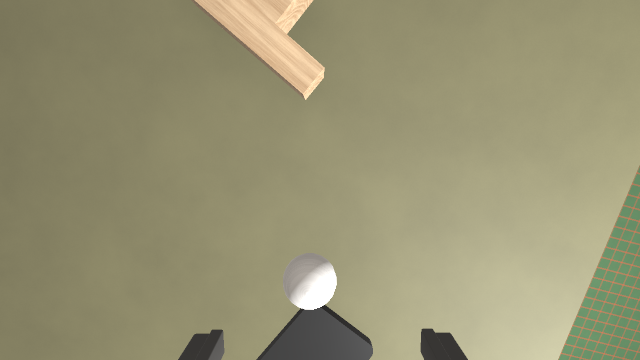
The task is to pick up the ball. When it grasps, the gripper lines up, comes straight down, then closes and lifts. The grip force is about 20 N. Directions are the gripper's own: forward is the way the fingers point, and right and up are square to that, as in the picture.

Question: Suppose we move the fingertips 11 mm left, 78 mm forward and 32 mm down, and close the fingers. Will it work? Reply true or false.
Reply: false
